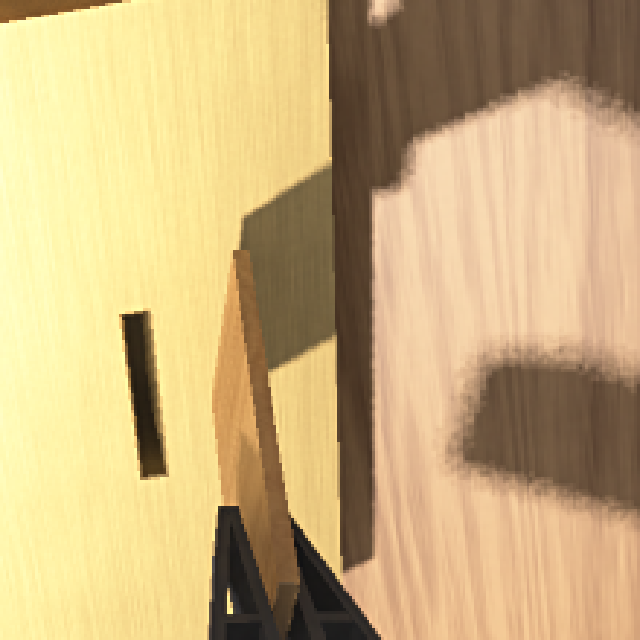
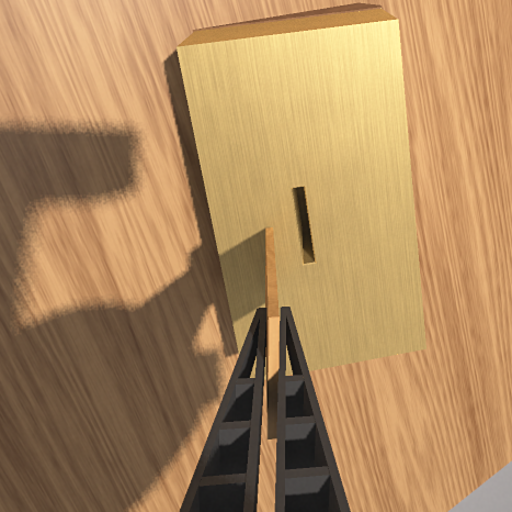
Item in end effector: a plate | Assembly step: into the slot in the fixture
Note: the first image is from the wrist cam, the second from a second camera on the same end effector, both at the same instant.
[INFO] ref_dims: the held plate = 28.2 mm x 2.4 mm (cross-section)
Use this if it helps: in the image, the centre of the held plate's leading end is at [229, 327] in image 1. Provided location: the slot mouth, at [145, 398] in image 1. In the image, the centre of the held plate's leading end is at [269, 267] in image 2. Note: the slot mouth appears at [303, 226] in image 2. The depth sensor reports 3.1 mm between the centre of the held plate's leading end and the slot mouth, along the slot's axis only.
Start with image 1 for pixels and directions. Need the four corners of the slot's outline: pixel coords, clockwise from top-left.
[122, 316], [149, 311], [166, 474], [142, 478]
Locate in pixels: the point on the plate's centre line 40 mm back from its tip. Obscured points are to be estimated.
[252, 511]
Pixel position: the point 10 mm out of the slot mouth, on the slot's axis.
[151, 429]
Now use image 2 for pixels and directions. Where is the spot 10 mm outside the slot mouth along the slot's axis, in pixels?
[304, 241]
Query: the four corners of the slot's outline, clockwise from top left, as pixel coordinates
[291, 188], [303, 186], [315, 262], [303, 264]
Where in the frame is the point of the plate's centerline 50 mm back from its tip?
[271, 342]
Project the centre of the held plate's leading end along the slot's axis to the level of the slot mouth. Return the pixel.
[269, 262]
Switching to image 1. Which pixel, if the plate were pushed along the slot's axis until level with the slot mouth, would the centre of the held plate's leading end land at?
[226, 318]
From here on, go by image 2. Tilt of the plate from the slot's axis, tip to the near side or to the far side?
Far side
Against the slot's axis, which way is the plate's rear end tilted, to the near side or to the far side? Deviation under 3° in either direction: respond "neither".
Near side
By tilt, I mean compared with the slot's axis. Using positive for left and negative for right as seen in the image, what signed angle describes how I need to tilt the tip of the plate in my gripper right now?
-3°
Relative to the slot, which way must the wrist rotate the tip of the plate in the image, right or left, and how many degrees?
Right, 3 degrees
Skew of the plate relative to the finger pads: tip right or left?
Left
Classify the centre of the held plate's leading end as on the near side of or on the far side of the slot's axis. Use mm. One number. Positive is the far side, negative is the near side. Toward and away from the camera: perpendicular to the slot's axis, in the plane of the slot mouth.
13.7
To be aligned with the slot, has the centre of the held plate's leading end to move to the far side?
No
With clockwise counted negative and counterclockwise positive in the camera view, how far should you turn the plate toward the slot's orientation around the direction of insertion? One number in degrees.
+9°
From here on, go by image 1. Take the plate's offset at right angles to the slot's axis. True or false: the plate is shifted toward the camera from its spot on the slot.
True
